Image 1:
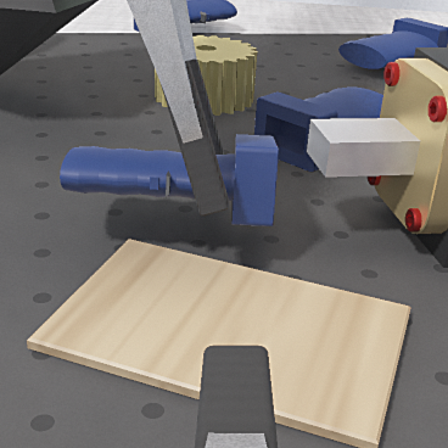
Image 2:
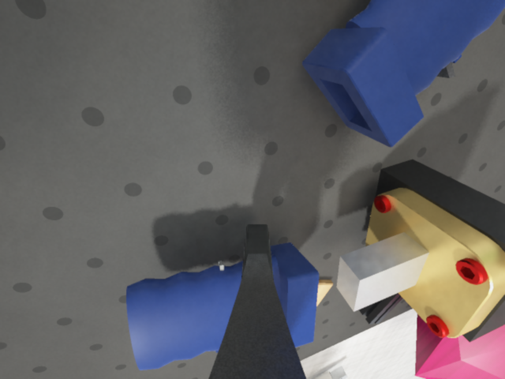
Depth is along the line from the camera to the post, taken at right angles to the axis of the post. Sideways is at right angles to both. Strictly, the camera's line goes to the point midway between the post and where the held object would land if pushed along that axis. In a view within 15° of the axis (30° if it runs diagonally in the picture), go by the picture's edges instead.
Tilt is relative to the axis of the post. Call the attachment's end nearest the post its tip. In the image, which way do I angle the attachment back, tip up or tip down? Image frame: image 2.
Tip up

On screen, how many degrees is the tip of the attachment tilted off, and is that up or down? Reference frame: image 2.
6°, down

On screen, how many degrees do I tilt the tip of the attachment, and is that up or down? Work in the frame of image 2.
6°, up

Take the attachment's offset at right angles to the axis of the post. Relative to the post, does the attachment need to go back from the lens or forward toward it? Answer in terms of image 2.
Forward toward the lens, 7.6 mm.

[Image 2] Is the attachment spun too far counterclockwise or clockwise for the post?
Counterclockwise

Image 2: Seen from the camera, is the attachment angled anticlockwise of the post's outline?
Yes

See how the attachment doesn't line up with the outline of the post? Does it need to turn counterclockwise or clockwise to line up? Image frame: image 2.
clockwise

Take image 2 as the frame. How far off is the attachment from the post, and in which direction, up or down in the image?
3.9 mm up

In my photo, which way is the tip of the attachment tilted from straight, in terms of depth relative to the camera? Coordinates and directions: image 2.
Away from the camera

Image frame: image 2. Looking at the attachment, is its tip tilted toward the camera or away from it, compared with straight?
away

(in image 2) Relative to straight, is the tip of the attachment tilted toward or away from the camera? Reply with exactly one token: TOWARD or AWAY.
AWAY
